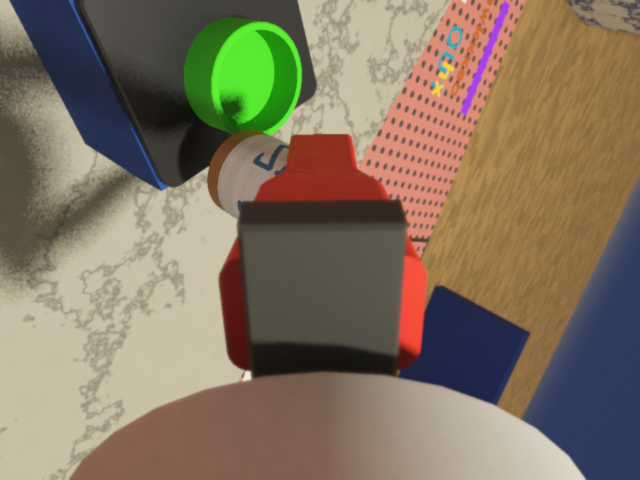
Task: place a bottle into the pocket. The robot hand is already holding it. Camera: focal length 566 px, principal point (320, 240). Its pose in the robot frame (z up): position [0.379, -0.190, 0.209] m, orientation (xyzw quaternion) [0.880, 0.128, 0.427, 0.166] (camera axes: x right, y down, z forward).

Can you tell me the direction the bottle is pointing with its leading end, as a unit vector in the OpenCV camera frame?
[-0.68, -0.40, 0.61]

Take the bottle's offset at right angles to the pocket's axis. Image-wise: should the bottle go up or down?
Up

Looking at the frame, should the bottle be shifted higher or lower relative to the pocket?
Higher

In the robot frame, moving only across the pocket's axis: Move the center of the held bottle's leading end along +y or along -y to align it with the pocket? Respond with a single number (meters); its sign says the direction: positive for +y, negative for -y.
0.0275

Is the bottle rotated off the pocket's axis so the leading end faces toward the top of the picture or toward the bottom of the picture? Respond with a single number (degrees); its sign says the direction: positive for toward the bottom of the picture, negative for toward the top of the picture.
-4

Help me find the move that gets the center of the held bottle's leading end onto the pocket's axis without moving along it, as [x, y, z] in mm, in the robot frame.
[-1.0, 27.5, -1.6]

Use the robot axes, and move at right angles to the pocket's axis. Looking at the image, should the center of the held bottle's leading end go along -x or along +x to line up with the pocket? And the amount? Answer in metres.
-x, 0.0010 m

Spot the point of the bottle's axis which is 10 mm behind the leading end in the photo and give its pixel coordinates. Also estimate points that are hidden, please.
(260, 180)

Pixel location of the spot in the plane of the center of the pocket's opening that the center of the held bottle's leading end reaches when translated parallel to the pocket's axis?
(235, 167)

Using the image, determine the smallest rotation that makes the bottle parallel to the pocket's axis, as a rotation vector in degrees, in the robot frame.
[-4, -1, 0]

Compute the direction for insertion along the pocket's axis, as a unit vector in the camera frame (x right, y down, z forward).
[-0.69, -0.34, 0.63]

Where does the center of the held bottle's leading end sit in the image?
(240, 169)

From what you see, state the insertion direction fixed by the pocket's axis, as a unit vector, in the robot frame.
[0.06, -0.06, -1.00]

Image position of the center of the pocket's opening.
(260, 82)

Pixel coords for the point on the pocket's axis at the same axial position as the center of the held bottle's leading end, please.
(265, 84)
